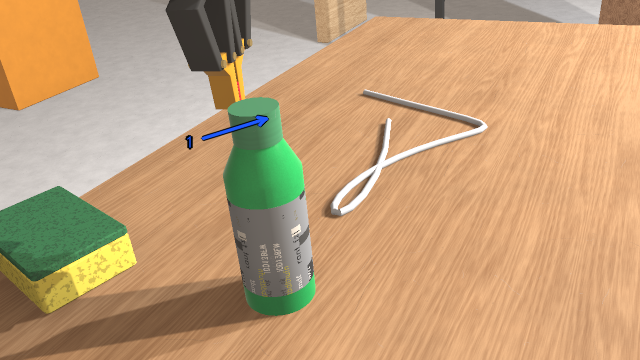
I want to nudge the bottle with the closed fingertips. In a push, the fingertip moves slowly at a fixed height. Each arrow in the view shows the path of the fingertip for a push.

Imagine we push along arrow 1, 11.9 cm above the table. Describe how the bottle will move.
It starts to tip over.
